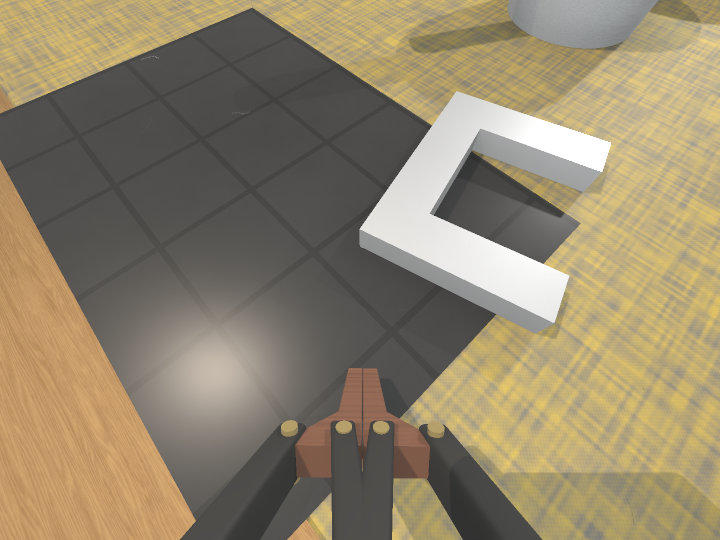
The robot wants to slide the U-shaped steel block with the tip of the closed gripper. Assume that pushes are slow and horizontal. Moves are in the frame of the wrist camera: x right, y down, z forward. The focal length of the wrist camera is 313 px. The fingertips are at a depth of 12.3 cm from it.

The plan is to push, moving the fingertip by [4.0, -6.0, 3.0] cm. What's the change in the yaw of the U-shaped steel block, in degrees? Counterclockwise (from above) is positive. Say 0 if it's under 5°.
0

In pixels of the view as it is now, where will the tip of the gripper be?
[444, 236]

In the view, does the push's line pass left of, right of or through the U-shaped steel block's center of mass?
Through it

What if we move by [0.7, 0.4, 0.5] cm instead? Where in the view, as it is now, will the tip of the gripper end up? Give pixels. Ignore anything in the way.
[378, 386]

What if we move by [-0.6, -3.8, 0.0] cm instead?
[346, 283]

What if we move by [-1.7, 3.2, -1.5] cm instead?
[314, 488]
